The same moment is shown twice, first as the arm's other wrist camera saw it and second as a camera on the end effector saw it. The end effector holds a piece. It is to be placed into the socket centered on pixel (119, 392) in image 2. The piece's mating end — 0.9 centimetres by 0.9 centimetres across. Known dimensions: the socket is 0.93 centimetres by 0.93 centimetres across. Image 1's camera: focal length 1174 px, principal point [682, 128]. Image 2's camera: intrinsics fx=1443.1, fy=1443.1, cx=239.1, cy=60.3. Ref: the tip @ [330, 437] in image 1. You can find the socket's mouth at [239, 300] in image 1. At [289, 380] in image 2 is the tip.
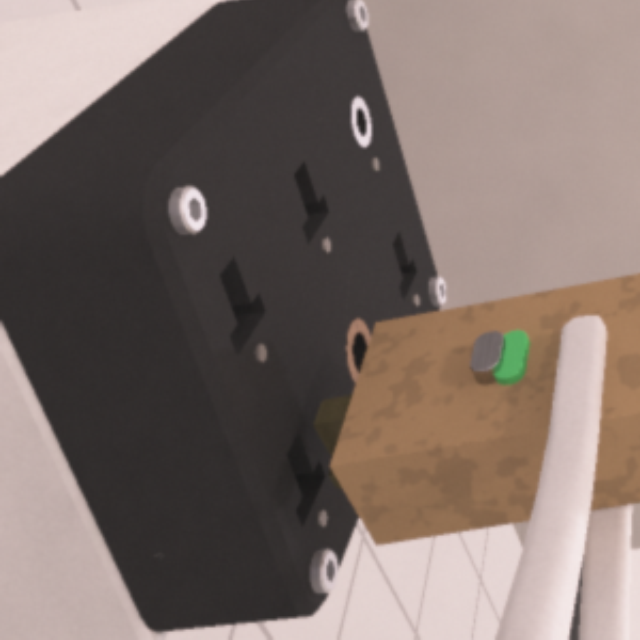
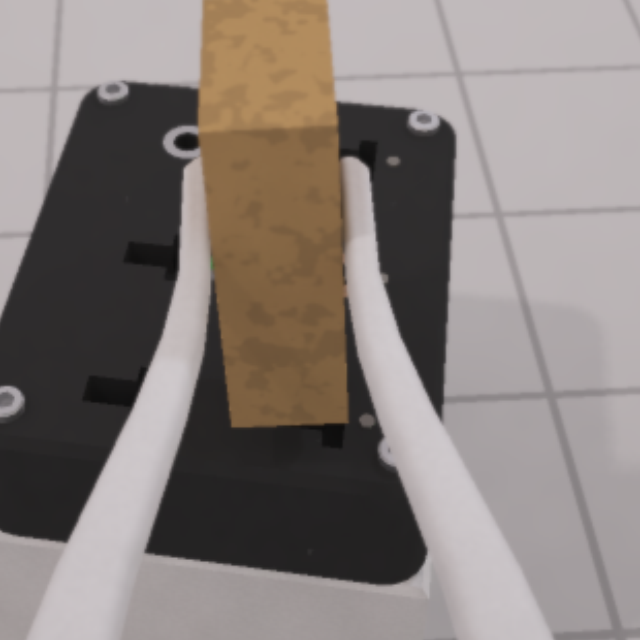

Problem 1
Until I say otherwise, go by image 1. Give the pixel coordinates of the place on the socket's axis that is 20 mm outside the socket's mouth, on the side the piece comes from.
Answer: [407, 278]

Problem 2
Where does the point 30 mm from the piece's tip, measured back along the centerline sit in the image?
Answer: [563, 396]

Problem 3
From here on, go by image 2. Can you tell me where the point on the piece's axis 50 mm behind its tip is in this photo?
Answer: [267, 79]

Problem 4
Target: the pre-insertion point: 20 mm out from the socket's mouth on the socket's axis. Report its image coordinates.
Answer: [111, 287]

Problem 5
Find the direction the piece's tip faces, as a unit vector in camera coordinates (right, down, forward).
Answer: [0.07, 0.79, 0.61]

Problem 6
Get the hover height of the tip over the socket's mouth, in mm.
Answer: 4 mm

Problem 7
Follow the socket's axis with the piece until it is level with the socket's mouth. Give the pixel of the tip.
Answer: [288, 398]

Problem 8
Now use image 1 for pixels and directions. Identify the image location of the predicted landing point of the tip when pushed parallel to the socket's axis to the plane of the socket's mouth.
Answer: [302, 440]

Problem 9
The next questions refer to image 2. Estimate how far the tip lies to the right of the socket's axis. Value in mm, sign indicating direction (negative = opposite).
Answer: 22

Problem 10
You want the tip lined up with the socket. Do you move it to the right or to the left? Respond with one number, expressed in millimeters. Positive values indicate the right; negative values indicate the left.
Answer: -22

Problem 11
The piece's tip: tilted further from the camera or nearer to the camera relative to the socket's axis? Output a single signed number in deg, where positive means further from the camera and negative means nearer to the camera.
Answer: -0.5

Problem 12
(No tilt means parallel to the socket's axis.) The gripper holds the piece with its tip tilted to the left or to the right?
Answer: The tip is tilted to the right.

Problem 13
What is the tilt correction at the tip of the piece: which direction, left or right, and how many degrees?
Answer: Left, 3.9°

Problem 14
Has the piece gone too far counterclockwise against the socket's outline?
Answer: Yes

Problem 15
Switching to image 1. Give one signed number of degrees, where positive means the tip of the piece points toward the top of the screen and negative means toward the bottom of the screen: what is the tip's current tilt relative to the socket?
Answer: -3.2

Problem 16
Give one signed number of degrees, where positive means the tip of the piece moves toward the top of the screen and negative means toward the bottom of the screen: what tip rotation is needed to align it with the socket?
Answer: 3.2
